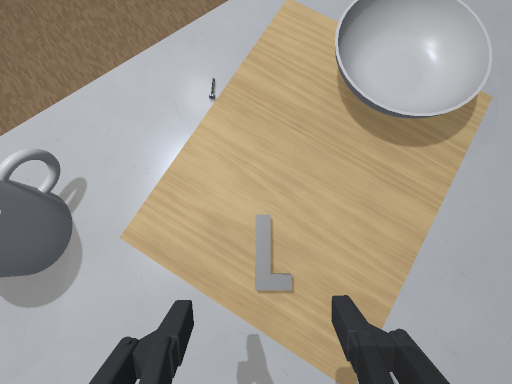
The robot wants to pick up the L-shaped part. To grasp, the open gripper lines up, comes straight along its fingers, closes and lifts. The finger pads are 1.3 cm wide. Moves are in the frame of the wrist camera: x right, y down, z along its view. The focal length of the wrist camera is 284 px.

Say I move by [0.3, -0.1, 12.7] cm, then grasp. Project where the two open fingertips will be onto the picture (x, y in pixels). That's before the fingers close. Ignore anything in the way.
[224, 256] and [300, 254]

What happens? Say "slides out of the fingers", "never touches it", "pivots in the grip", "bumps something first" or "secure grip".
secure grip

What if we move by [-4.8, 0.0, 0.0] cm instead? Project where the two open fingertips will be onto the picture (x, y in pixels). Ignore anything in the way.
[103, 312] and [240, 308]
